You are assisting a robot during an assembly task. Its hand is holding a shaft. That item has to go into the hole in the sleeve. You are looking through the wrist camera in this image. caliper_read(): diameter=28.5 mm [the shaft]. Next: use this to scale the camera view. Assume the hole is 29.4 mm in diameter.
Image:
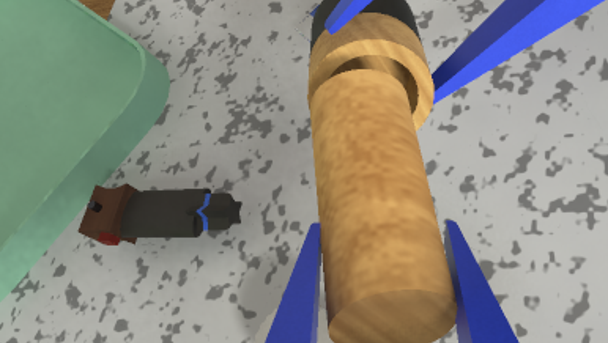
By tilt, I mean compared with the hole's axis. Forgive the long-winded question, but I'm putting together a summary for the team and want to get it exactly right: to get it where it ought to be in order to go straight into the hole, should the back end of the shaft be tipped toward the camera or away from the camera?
Toward
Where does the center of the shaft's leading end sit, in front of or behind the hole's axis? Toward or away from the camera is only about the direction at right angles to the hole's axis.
In front
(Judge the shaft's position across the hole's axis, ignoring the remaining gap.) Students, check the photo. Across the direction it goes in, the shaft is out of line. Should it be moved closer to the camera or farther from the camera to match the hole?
Farther
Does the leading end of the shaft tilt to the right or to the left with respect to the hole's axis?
Left
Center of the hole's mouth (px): (371, 97)
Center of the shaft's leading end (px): (359, 106)
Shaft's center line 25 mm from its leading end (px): (369, 172)
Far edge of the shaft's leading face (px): (362, 139)
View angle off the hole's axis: 30°
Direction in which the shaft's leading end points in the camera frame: [-0.13, -0.69, 0.71]
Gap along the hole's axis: 12 mm
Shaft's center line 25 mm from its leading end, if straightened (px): (363, 155)
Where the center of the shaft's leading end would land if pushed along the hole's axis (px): (357, 86)
